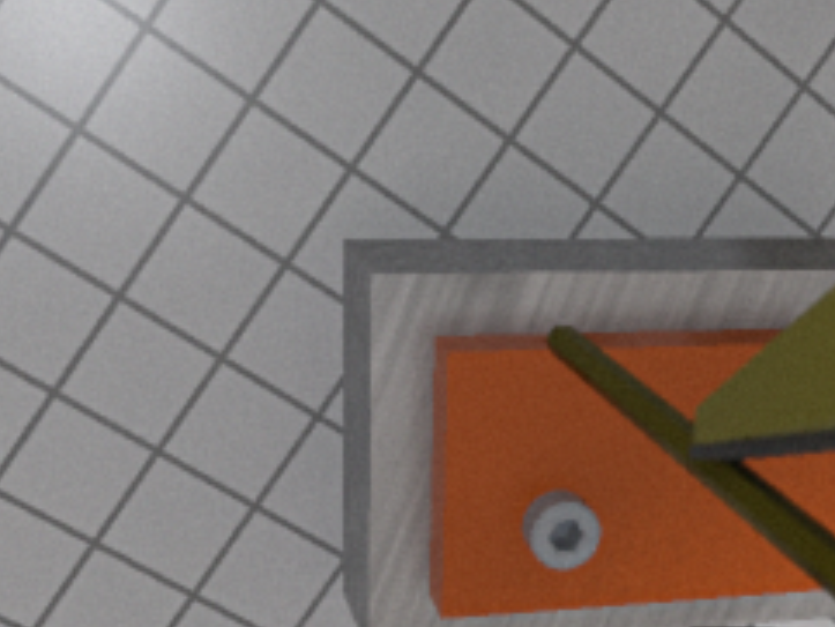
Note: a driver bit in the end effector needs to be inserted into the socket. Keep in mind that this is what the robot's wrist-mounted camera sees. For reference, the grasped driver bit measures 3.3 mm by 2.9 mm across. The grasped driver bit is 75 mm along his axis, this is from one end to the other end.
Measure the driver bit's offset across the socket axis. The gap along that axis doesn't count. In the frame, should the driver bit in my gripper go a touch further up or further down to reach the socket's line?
down
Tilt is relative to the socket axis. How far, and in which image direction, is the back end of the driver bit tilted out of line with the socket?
2° to the right
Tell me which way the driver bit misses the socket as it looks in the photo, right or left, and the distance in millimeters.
Left, 0.8 millimeters
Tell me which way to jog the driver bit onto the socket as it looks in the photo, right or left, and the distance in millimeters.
Right, 0.8 millimeters
